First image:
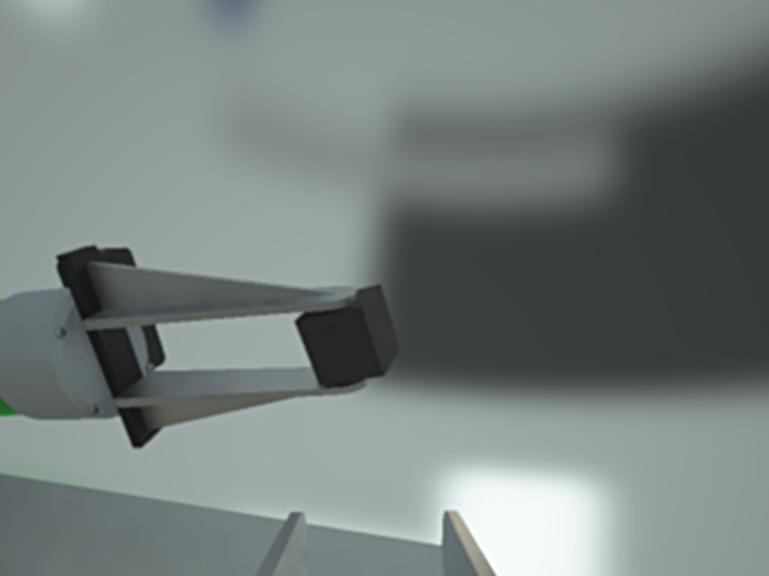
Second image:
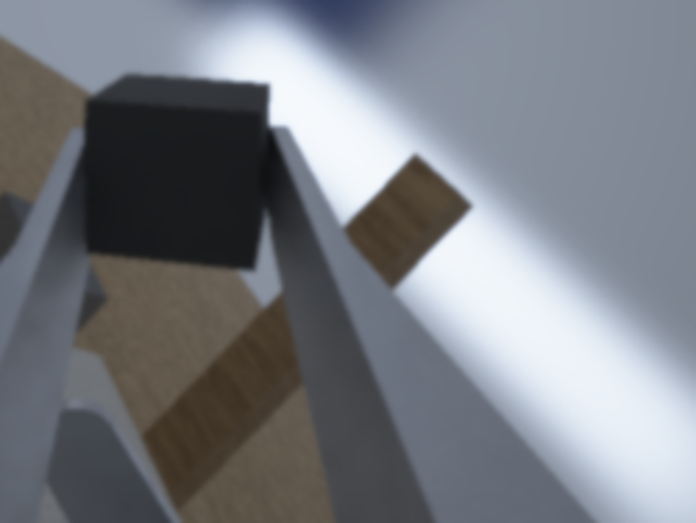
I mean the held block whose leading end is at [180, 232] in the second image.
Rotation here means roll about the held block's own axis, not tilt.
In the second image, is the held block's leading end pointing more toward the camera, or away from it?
Away

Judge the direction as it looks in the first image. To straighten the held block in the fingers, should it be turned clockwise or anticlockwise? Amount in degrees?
Clockwise, 10°

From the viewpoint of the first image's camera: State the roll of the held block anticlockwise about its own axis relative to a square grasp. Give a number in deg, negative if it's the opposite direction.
10

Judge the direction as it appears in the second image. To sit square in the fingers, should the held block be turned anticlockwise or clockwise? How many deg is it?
Anticlockwise, 10°

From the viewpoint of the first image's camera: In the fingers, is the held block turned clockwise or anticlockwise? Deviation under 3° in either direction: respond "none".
Anticlockwise
